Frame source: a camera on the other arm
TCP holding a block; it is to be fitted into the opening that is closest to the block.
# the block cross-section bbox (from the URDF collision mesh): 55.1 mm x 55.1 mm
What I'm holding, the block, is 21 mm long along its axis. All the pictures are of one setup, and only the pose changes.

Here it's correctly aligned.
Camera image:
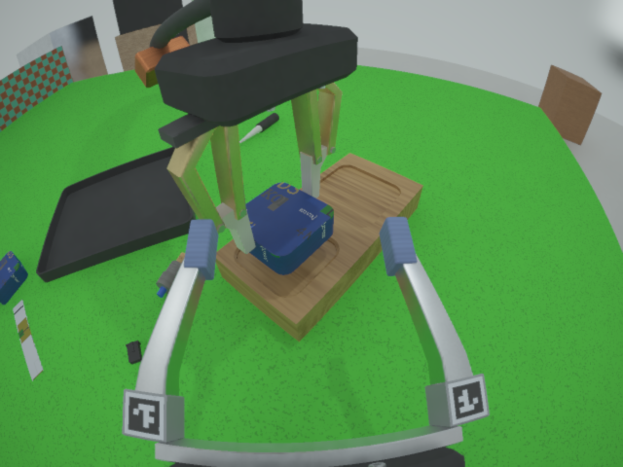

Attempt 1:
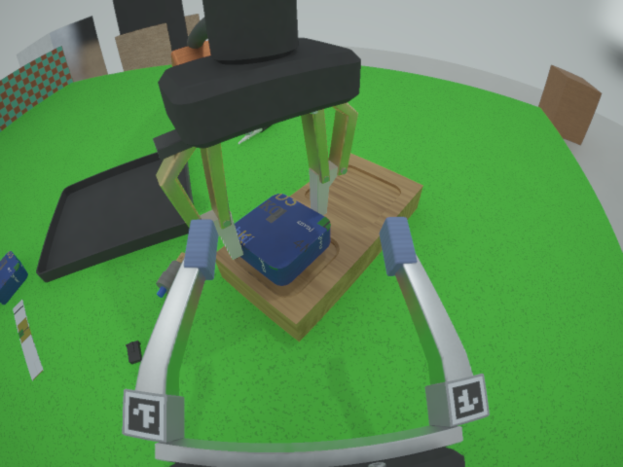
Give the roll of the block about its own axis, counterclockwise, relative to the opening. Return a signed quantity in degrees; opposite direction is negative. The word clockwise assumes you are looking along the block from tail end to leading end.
0
